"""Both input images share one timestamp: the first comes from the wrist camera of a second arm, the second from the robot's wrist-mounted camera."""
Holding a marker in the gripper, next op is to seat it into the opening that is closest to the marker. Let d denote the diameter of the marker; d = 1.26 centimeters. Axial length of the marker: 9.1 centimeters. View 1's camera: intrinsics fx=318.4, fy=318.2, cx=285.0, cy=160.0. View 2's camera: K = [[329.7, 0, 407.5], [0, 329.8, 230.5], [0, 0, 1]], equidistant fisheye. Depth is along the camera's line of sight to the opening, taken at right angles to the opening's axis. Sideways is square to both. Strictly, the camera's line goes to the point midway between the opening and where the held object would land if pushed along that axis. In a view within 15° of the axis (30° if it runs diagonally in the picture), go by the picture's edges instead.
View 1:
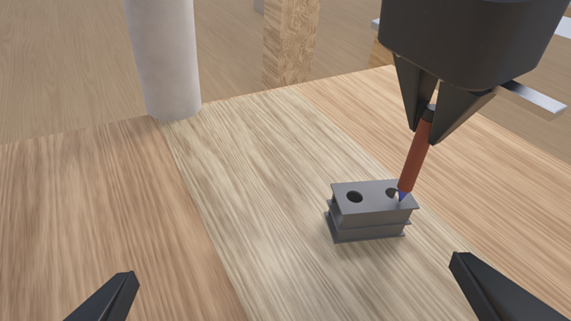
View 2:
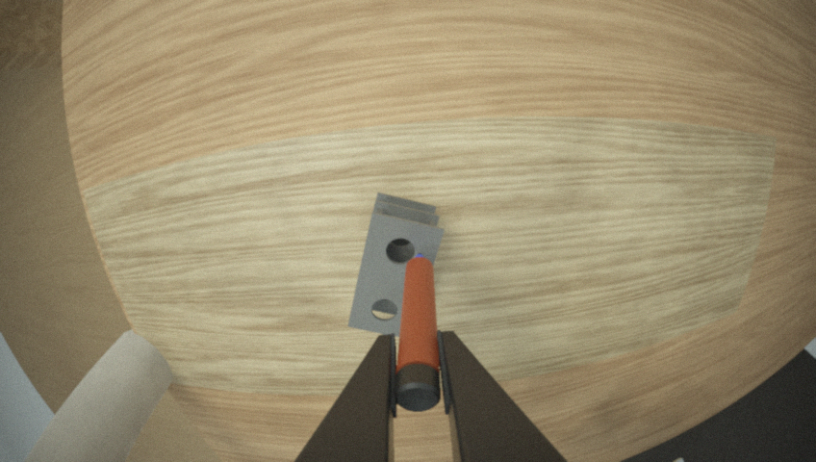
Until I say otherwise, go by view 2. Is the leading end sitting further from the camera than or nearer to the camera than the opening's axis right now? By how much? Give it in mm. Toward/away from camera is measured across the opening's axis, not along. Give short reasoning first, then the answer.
View 2: leading end at [419, 253], opening at [400, 251]
View 1: leading end at [399, 201], opening at [393, 193]
Let g be the gap along the axis, d the offset away from view 2's camera, and s the offset to the right in view 2
s ≈ 9.5 mm
In view 2 it looks 1.2 mm out along the axis: 0.42 g + 0.91 d - 0.06 s = 1.2
In view 1 it looks -4.3 mm out along the axis: 0.75 g - 0.56 d - 0.36 s = -4.3
Solving: g = 0.2 mm, d = 1.8 mm
=> Further, 1.8 mm
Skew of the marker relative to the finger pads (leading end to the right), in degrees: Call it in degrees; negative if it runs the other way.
3
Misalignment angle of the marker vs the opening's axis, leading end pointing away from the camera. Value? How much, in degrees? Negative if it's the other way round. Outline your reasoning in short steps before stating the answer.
Leading end at [419, 253]
50 mm back along its center line: [418, 312]
If it were straight, that would be at [426, 311]
The difference has a component of 0.5 px further from the camera
At about 2.21 px/mm, that's 0.5 / 2.21 = 0.2 mm
Its back end leans asin(0.2 / 50) = 0° that way
=> 0
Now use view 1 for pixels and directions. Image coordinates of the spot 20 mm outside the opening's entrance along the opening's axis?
[400, 177]
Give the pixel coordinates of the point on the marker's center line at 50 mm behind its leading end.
[416, 155]
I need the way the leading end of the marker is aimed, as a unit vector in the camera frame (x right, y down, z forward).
[-0.04, 0.79, 0.61]
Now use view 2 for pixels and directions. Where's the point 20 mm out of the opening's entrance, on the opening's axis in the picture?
[400, 270]
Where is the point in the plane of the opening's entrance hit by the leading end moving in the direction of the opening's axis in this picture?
[419, 253]
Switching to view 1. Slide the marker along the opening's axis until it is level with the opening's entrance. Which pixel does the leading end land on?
[399, 201]
